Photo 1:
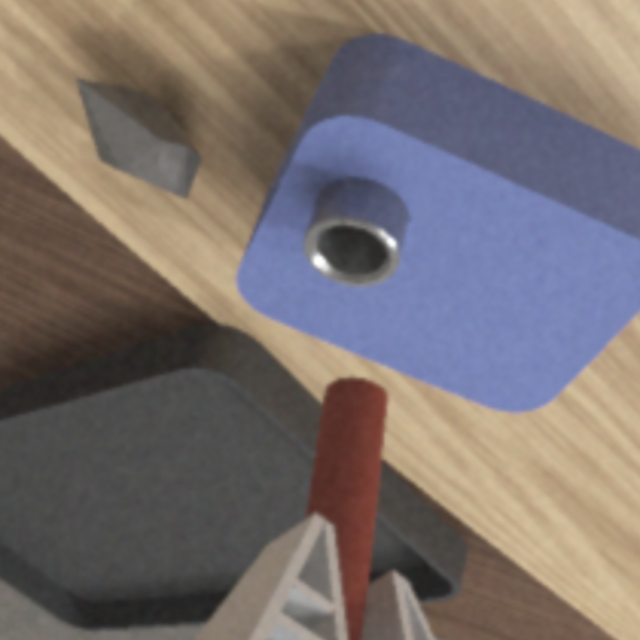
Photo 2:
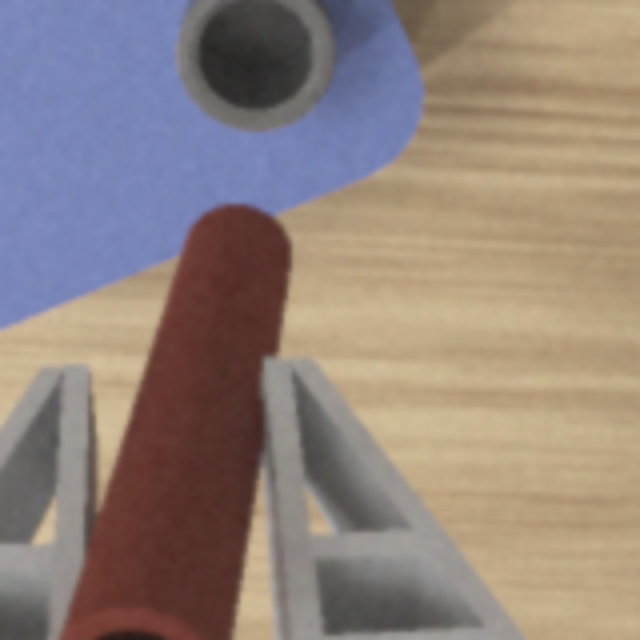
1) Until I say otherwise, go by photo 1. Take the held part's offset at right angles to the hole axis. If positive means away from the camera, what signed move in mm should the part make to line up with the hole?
+7.1 mm
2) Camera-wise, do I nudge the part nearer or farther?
farther
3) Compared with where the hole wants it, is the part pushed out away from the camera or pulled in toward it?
Pulled in
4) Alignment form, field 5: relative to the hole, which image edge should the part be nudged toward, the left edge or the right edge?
Left edge
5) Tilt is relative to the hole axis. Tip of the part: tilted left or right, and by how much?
Left by 6°
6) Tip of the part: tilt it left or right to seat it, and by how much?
Right by 6°
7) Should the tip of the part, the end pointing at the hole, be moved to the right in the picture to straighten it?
Yes
